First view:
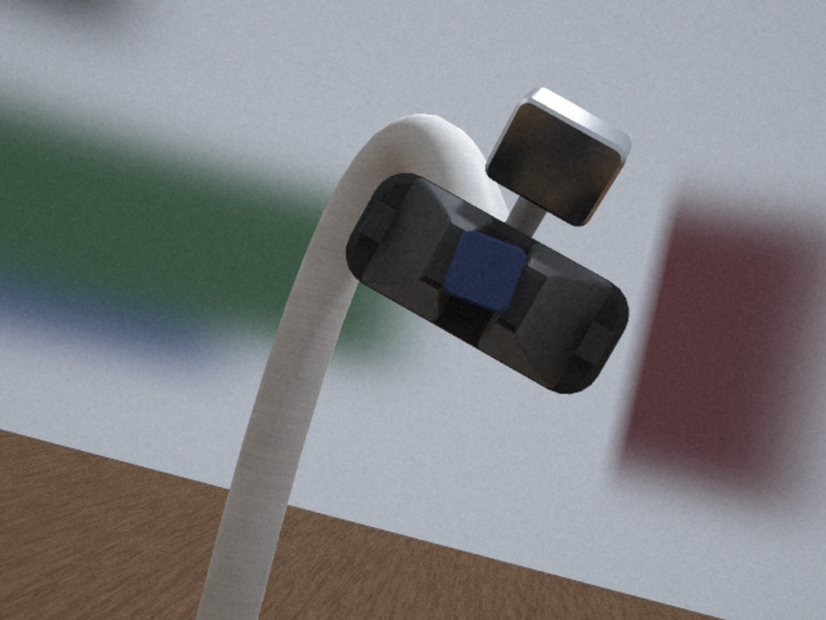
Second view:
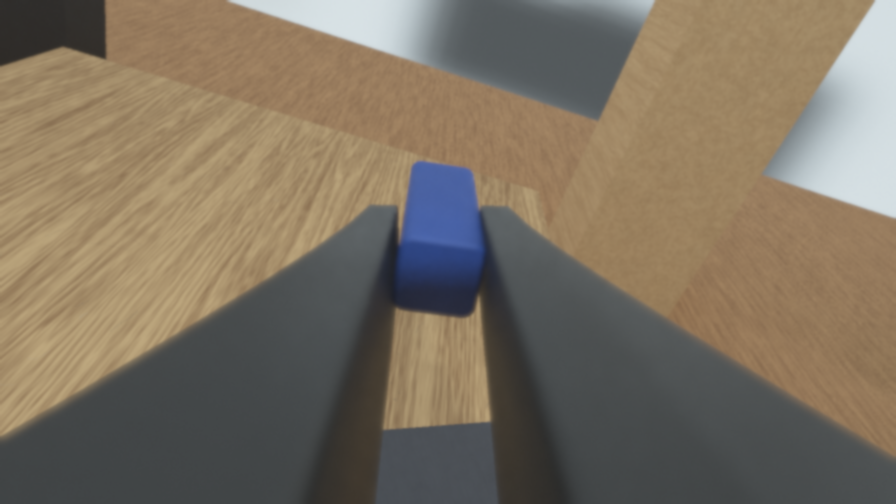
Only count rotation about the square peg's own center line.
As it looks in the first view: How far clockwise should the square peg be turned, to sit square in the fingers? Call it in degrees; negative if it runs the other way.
8.5
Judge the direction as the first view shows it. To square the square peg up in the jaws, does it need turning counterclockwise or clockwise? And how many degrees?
Clockwise, 8.5 deg
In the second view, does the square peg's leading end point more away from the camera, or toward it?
Away
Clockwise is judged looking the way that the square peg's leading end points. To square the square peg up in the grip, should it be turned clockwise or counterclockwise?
Counterclockwise
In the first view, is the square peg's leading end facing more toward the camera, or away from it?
Toward
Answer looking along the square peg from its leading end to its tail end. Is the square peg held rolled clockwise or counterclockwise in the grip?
Counterclockwise
